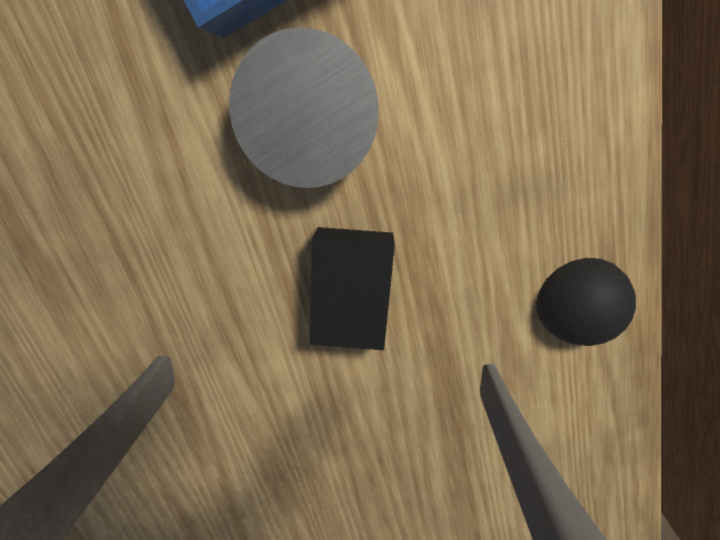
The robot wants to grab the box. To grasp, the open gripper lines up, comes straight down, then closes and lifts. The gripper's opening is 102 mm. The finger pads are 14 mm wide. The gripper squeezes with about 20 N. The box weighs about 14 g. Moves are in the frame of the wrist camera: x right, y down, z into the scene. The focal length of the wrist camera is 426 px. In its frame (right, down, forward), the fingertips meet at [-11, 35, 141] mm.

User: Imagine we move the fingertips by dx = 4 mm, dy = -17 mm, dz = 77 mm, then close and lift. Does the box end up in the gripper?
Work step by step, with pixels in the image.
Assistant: Open fingertips: [245, 302] and [444, 306]
Their height above the table: 29 mm
Way in: clear.
Between the pads: nothing. They close 7 mm short of it.
Answer: No.
